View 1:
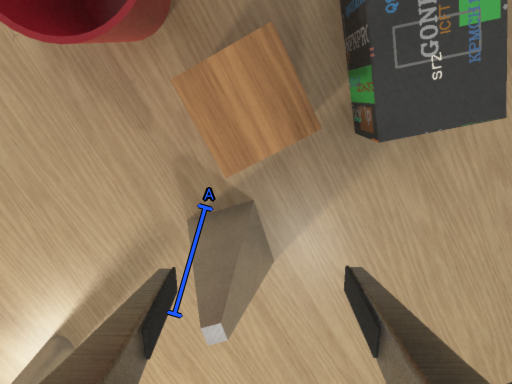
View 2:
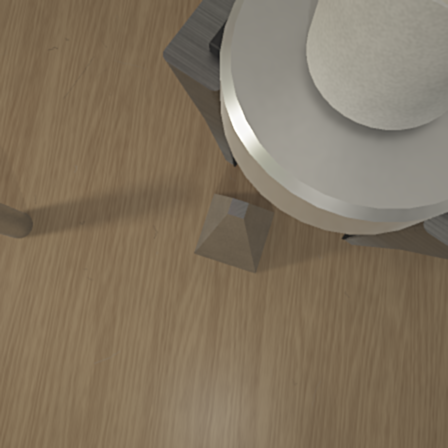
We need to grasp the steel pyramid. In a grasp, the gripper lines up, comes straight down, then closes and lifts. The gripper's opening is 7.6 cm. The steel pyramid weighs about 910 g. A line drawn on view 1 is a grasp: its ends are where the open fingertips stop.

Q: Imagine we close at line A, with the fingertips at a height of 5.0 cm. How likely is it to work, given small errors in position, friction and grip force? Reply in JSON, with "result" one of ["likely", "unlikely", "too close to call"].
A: {"result": "unlikely"}
